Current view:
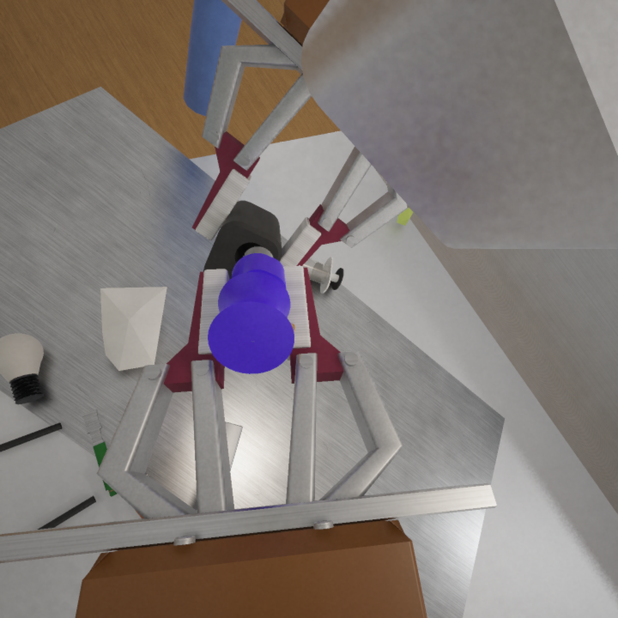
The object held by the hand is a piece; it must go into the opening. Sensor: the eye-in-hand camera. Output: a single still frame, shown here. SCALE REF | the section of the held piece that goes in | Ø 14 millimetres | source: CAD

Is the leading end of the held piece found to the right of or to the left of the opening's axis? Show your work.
Tip at (258, 260), opening at (251, 258)
Gap along the axis ≈ 1.3 mm
Pushed straight in, it lands at (258, 259)
Its miss has a component of 7.4 px right
Scale that way ≈ 2.23 px/mm
Offset = 7.4 / 2.23 = 3.3 mm
Final answer: Right
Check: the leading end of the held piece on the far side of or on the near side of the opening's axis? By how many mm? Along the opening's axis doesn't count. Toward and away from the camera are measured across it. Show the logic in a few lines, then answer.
Tip at (258, 260), opening at (251, 258)
Gap along the axis ≈ 1.3 mm
Pushed straight in, it lands at (258, 259)
Its miss has a component of 0.9 px to the far side
Scale that way ≈ 2.08 px/mm
Offset = 0.9 / 2.08 = 0.4 mm
Final answer: Far side, 0.4 mm
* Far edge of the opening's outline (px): (249, 273)
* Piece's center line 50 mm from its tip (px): (253, 314)
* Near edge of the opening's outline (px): (252, 242)
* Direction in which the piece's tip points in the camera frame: [-0.10, -0.47, 0.88]
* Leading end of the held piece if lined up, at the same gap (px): (251, 259)
